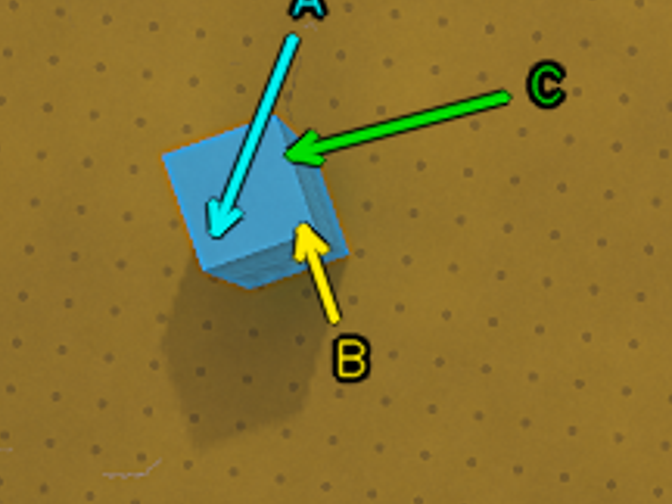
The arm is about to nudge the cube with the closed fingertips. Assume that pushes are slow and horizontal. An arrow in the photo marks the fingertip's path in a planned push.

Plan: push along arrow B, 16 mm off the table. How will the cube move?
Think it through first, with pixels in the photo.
The push goes from [334, 319] to [303, 229].
In the photo, it goes mostly up.
The center of mass is at [261, 208]. Projected to the push's height, it's at [255, 203].
The push's line passes right of the center of mass.
Pushing up, right of the center of mass, turns it counterclockwise.
Answer: It slides, and turns counterclockwise by about 30° (seen from above).
